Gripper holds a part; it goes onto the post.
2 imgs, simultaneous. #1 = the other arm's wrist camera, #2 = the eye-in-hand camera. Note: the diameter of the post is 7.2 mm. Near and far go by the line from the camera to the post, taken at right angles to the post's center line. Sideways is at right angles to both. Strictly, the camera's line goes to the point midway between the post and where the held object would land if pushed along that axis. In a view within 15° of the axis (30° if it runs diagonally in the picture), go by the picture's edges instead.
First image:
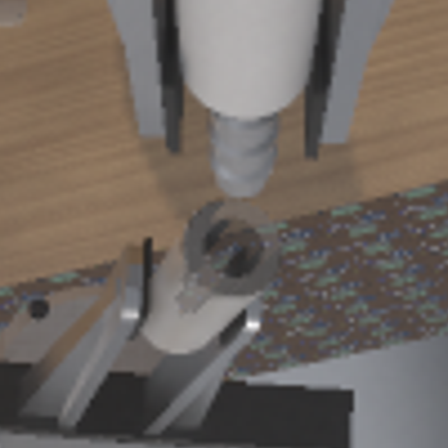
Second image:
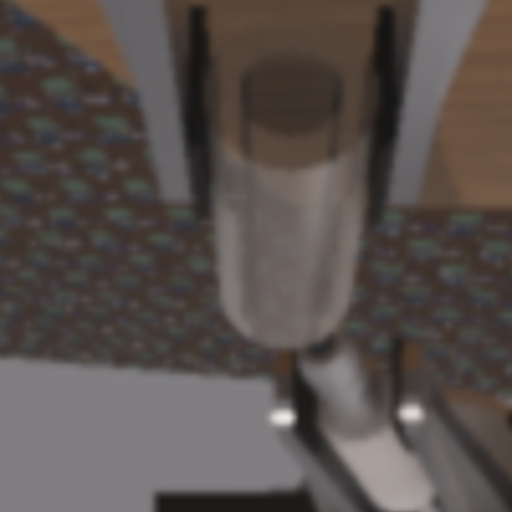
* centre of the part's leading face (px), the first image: (233, 247)
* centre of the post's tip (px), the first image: (241, 173)
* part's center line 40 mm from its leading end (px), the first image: (180, 309)
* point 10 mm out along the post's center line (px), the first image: (240, 203)
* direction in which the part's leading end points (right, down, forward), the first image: [0.19, -0.31, -0.93]
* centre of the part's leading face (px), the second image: (285, 287)
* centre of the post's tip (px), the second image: (319, 342)
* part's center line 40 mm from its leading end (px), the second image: (291, 104)
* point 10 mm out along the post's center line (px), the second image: (304, 317)
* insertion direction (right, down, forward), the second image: [0.23, 0.35, 0.91]
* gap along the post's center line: 24.0 mm
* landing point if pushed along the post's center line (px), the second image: (324, 351)
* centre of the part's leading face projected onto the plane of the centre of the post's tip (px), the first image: (235, 183)

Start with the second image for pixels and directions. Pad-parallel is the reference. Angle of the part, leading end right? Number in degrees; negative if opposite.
0

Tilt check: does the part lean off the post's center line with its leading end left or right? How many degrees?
left, 11°

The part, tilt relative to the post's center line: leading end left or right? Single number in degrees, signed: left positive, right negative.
11

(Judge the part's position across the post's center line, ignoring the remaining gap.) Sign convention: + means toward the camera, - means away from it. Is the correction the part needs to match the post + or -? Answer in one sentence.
The correction is -.

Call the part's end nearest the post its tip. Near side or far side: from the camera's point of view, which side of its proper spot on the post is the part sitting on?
Near side

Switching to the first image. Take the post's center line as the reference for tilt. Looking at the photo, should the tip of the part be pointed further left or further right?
It should be pointed further left.

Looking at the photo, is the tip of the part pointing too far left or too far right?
It's pointing too far right.
